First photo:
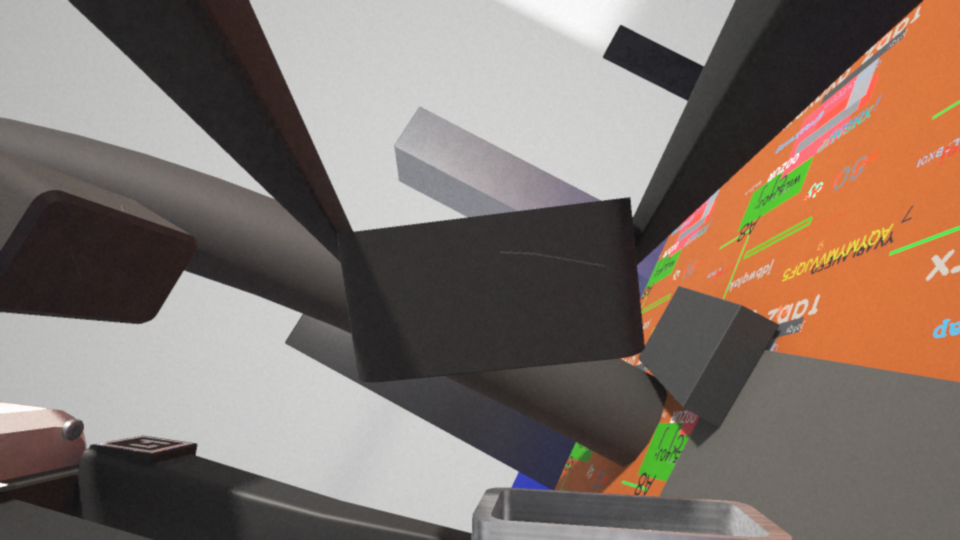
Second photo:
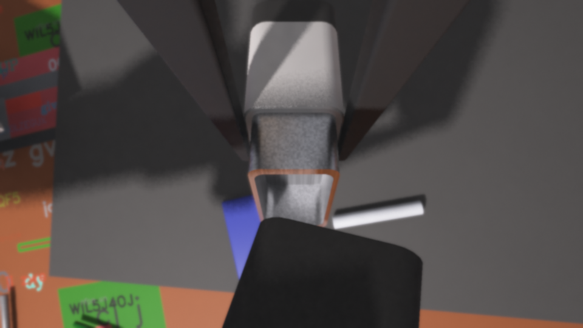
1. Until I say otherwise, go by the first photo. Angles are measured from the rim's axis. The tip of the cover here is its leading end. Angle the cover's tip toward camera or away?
toward
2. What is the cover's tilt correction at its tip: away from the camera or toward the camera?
The tip needs 16° toward the camera.
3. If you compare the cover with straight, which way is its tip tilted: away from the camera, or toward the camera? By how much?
Away from the camera, 16 degrees
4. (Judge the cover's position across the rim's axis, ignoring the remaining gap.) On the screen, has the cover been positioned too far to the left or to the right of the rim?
It has been positioned too far to the left.
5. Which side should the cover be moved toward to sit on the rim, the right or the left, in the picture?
right
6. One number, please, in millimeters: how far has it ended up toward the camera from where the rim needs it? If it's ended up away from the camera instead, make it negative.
-8.4 mm
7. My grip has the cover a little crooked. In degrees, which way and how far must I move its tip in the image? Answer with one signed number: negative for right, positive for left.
7°
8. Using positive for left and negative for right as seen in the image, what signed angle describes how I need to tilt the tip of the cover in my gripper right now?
7°
